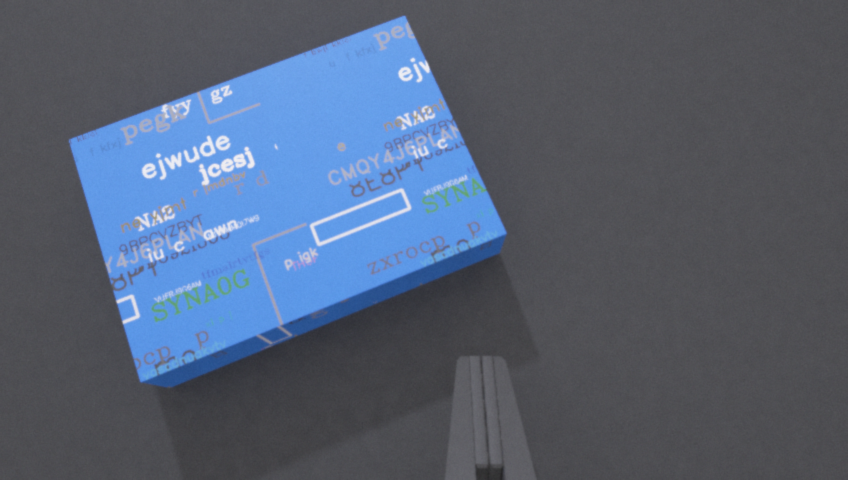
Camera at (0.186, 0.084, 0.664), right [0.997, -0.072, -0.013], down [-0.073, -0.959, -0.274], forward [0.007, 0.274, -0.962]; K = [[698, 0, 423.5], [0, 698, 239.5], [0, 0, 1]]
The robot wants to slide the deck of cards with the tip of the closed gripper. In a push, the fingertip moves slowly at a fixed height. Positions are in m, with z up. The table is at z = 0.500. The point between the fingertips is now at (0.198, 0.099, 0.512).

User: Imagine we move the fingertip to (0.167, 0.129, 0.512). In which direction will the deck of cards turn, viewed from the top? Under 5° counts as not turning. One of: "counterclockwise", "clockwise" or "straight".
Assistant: straight
